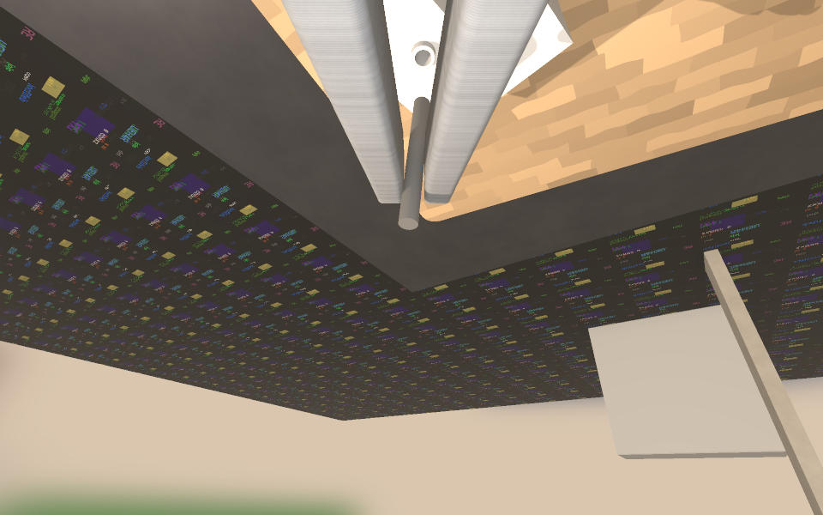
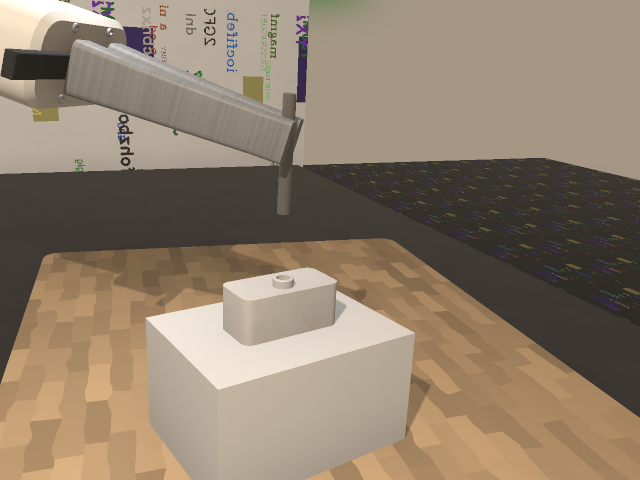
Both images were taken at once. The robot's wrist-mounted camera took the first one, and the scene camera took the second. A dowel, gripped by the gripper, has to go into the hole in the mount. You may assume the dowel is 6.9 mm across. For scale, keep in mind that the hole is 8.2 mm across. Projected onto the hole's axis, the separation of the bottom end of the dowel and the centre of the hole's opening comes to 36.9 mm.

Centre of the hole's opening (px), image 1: x=423, y=58
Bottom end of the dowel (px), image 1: x=421, y=103
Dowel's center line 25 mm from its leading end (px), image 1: x=417, y=144
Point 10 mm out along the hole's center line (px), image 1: x=422, y=70
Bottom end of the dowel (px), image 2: x=283, y=213
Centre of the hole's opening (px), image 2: x=283, y=277
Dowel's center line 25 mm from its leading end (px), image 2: x=285, y=167
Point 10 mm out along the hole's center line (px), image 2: x=283, y=260
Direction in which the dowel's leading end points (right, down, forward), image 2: [-0.07, 0.94, 0.34]
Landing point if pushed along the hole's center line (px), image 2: x=281, y=277
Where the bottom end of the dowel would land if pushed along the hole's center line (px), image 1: x=423, y=55

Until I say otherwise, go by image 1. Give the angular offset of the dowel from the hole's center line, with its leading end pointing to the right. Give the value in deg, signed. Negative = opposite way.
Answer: 3.0

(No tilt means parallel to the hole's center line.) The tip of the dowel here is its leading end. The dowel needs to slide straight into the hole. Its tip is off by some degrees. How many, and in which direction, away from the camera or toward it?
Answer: 2.1 degrees, toward the camera.

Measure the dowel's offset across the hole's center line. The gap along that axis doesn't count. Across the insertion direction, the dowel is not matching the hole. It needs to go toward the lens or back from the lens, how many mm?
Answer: Back from the lens, 1.2 mm.

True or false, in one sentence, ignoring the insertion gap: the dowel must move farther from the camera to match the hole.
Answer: True, it must move farther from the camera.

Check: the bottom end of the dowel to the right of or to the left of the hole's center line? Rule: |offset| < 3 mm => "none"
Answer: none
